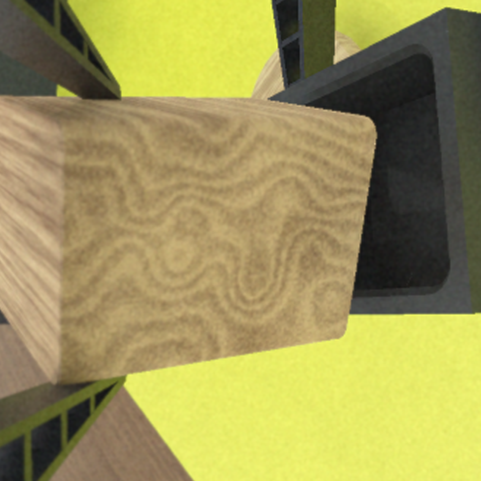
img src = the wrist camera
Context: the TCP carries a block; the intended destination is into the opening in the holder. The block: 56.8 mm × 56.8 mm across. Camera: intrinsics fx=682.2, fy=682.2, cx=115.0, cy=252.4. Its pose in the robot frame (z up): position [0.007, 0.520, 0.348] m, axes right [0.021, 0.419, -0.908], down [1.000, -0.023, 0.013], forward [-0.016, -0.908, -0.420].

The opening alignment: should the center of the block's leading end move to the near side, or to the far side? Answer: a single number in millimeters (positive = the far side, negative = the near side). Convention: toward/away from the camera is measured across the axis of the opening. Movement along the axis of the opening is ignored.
-6.3
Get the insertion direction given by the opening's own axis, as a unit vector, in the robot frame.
[0.00, 0.04, -1.00]
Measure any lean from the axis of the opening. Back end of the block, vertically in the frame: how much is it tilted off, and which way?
4°, down
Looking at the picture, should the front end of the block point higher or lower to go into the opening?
lower
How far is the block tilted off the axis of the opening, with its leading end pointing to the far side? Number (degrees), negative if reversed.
+1
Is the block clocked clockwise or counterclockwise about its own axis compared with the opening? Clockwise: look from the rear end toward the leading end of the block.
clockwise
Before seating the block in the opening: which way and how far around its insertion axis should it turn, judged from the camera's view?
counterclockwise 22°
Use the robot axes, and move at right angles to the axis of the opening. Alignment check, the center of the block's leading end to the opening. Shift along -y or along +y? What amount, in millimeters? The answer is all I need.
7.0 mm +y
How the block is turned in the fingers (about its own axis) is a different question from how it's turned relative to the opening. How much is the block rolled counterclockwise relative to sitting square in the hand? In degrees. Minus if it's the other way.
-19
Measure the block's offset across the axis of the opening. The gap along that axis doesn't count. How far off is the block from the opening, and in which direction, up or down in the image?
7.0 mm down
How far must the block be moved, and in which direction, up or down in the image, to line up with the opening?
7.0 mm up
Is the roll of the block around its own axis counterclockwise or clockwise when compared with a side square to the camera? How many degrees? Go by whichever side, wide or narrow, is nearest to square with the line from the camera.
16° clockwise
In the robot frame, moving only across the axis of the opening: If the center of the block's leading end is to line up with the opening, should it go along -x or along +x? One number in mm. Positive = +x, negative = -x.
-6.2
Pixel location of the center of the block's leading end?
x=289, y=209
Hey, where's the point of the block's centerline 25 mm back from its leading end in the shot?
x=211, y=215
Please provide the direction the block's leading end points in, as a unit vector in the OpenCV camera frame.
[0.92, -0.09, 0.39]
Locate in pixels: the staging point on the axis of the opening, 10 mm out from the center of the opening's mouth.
x=321, y=184
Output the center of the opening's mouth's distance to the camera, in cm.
20.1 cm
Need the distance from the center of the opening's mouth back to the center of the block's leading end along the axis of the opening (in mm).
15.4
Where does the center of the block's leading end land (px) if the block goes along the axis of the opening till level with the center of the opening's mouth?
x=333, y=210
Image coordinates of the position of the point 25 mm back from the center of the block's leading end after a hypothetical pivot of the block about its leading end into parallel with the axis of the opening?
x=210, y=208
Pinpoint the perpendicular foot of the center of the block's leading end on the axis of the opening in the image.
x=305, y=184
